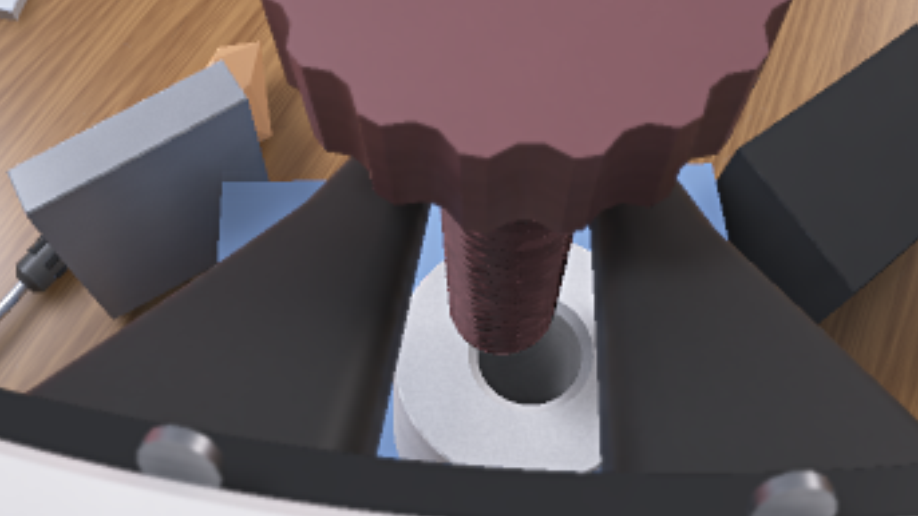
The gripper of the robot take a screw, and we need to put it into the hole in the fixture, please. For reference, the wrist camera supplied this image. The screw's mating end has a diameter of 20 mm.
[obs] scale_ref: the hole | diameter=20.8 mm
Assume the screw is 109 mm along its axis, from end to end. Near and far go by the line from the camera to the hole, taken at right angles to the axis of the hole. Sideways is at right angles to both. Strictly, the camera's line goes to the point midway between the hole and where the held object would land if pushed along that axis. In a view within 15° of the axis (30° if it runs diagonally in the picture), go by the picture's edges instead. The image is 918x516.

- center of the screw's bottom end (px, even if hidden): (502, 307)
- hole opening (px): (531, 352)
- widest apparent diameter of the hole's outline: 105 px
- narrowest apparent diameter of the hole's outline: 99 px
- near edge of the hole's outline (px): (511, 399)
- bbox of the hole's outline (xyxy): [478, 303, 583, 403]
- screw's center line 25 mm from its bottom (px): (505, 260)
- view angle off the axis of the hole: 17°
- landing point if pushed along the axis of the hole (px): (496, 324)
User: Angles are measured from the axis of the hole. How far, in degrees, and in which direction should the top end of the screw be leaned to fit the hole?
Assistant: 4° to the right
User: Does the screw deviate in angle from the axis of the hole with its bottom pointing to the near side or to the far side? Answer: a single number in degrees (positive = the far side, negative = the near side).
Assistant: 2
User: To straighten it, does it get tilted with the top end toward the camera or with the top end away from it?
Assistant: Top away
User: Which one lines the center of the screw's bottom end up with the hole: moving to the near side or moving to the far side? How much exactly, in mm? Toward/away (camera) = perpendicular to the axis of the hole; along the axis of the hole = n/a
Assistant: 2.8 mm to the near side
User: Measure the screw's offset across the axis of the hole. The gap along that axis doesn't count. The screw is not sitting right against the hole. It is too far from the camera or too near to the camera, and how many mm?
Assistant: Too far from the camera, by 2.8 mm.
